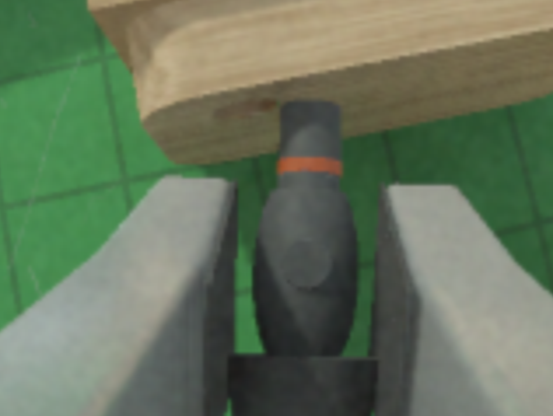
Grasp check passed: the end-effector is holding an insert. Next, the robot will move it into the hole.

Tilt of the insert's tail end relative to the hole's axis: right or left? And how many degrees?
left, 13°

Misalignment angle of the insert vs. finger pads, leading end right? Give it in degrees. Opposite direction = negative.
0
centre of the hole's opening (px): (244, 109)
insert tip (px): (311, 107)
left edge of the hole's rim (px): (211, 116)
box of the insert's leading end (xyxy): [280, 98, 341, 114]
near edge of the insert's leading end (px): (310, 98)
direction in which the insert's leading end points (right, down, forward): [0.04, -0.97, 0.23]
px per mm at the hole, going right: 9.1
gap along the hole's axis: 1.8 mm
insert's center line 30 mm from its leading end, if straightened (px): (368, 386)
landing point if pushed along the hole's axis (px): (307, 91)
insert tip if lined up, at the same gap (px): (247, 125)
